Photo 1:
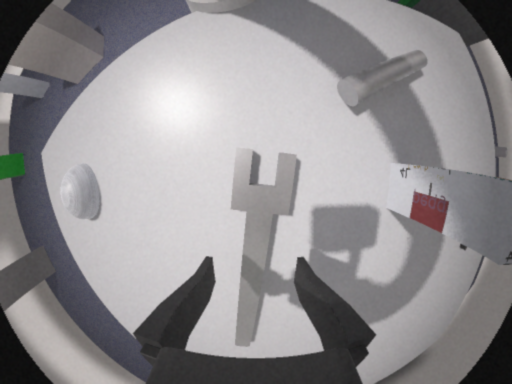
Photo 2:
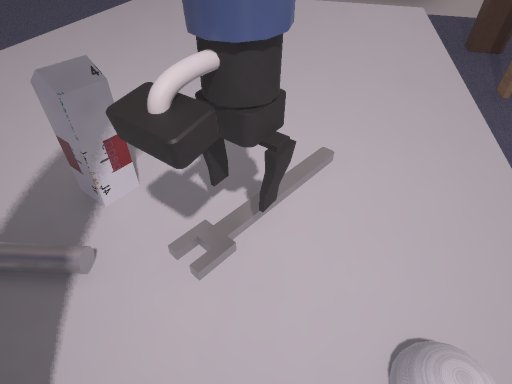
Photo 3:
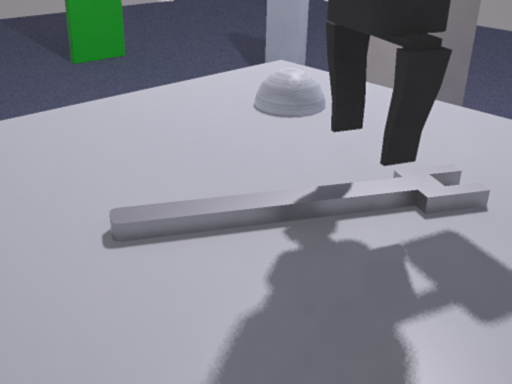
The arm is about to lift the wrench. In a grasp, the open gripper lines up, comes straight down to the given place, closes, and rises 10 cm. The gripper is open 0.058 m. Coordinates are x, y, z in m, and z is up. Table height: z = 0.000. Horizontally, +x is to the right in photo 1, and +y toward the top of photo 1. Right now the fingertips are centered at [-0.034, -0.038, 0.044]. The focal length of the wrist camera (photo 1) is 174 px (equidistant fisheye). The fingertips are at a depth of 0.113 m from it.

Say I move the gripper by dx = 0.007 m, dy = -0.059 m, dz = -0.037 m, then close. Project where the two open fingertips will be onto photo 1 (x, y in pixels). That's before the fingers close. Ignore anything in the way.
[233, 293] and [288, 292]

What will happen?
It's held firmly, and lifts cleanly.
